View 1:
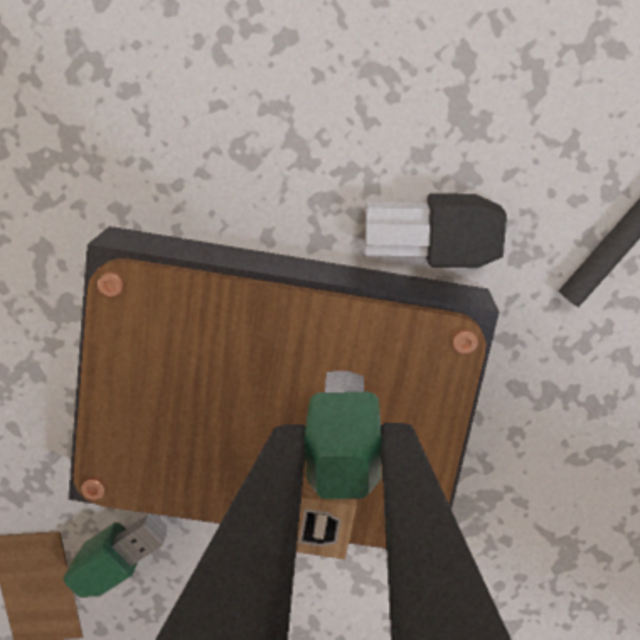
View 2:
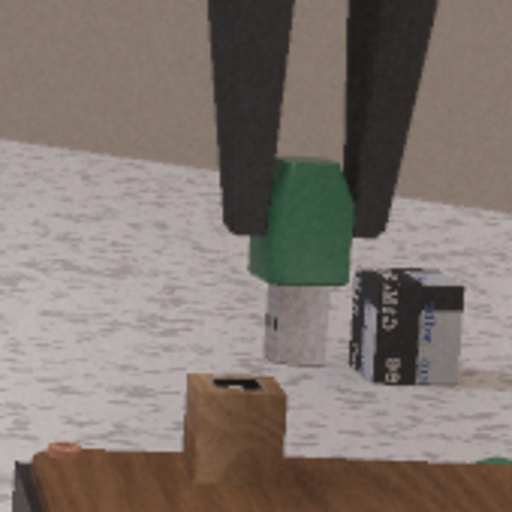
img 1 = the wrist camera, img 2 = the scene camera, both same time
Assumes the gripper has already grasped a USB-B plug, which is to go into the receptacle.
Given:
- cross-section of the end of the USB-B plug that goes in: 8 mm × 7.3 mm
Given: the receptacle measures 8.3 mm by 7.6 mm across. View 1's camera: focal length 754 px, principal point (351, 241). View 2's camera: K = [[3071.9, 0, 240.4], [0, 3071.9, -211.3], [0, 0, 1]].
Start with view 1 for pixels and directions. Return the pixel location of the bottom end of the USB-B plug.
(345, 389)

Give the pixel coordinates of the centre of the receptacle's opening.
(320, 528)

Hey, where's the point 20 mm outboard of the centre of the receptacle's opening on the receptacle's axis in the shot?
(315, 591)

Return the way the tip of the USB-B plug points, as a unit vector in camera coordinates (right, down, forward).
[0.01, -0.30, 0.95]

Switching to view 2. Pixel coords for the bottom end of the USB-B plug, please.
(292, 361)

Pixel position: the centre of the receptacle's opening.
(237, 384)

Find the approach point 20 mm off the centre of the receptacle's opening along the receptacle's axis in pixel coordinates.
(245, 261)

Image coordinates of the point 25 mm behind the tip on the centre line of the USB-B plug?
(303, 192)

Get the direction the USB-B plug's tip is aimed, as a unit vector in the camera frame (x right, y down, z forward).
[-0.07, 1.00, -0.01]

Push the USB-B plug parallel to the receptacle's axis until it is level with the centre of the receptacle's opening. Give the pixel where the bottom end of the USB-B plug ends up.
(286, 444)

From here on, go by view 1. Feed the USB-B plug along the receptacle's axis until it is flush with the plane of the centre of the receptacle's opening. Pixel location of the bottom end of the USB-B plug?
(346, 362)

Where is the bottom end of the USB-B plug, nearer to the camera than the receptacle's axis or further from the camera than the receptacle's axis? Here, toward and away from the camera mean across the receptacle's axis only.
nearer

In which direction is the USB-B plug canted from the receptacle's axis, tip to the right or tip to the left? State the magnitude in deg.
0°

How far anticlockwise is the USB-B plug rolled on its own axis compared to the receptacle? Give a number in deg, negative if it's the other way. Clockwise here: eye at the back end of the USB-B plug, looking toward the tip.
11

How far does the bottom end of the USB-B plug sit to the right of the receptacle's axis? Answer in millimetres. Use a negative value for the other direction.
4

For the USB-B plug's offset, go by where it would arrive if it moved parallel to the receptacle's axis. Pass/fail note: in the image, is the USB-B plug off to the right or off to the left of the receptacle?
Off to the right

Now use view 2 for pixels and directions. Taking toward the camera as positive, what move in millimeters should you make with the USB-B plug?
-42 mm

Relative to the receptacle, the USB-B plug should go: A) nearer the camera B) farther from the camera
B

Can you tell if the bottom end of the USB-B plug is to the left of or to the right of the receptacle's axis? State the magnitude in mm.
right, 8 mm
